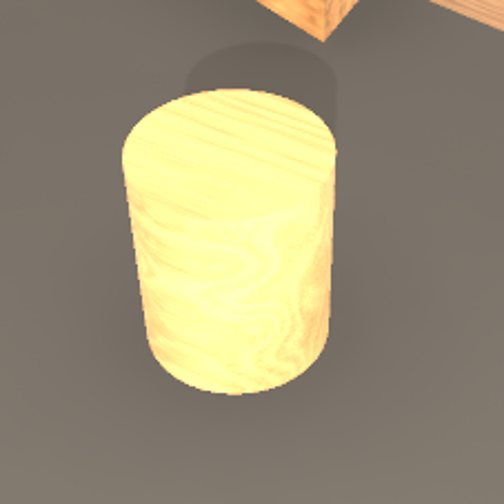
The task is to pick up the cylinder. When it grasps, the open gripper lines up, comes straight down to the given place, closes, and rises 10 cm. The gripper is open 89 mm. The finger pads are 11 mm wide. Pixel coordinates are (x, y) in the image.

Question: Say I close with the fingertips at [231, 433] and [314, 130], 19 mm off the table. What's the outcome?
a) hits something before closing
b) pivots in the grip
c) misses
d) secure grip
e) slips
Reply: d
